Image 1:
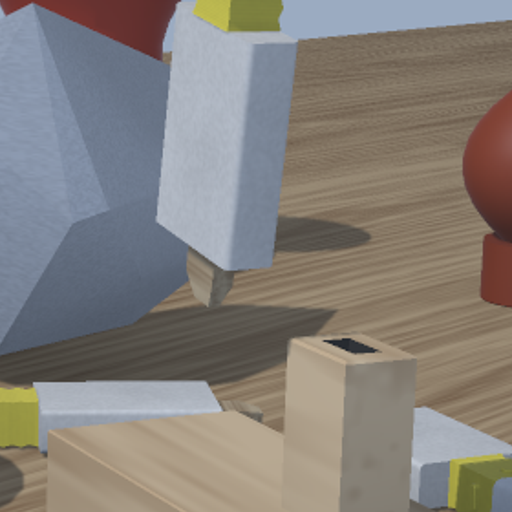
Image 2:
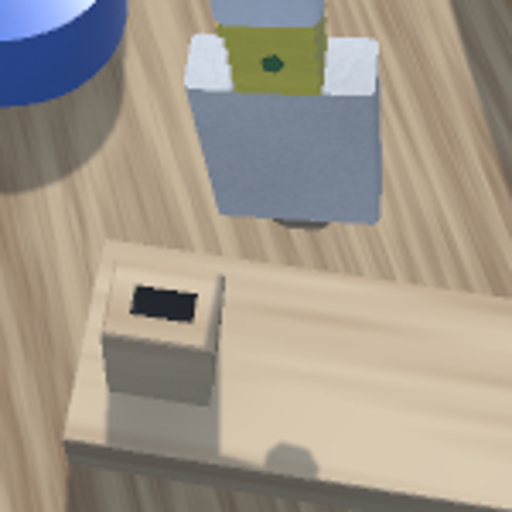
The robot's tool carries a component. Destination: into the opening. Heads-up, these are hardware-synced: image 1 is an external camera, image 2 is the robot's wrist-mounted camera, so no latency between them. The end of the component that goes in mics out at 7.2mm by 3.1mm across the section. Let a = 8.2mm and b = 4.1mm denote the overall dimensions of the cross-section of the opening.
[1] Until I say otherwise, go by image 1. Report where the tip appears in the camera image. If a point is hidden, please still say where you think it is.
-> [206, 301]
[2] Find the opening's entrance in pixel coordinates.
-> [351, 346]
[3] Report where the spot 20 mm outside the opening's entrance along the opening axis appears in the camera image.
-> [359, 191]
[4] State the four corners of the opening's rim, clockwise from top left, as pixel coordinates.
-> [321, 340], [349, 338], [382, 351], [354, 354]
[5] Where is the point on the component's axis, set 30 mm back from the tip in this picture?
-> [230, 78]
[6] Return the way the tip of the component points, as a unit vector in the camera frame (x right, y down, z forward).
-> [-0.11, 0.91, 0.39]
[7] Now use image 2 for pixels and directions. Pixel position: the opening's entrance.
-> [163, 304]
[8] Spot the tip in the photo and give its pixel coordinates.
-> [304, 223]
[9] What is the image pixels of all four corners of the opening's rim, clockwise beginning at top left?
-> [135, 284], [197, 294], [192, 323], [129, 314]
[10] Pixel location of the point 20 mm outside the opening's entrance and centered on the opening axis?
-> [163, 238]
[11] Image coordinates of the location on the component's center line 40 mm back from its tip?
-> [278, 48]
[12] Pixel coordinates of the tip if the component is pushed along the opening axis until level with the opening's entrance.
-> [301, 234]
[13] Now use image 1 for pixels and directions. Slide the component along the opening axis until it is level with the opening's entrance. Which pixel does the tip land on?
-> [206, 326]
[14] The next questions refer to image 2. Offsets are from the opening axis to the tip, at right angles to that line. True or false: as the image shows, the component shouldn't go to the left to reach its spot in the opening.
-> False
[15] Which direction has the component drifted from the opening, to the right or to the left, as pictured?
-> It has drifted to the right.
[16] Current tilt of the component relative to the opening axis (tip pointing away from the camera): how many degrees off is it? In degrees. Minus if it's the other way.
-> -1
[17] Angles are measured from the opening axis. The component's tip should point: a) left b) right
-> a
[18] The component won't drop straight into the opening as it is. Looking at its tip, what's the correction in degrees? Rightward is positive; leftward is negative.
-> -9°
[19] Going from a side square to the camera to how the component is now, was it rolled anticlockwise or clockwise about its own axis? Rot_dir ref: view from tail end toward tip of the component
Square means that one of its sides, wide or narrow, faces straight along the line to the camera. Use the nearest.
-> Clockwise
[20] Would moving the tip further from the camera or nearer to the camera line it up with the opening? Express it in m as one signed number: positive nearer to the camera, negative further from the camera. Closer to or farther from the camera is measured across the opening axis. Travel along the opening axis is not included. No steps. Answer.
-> +0.012
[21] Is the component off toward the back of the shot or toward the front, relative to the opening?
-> Toward the back
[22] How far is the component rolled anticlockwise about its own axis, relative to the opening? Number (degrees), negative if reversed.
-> +1
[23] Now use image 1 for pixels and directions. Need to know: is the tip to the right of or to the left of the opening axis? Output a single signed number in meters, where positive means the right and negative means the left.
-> -0.019
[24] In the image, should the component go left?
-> No
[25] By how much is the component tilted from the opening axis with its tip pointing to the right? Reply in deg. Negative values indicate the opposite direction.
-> -4
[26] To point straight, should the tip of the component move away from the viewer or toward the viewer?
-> toward
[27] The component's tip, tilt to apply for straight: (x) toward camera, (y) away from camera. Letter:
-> x
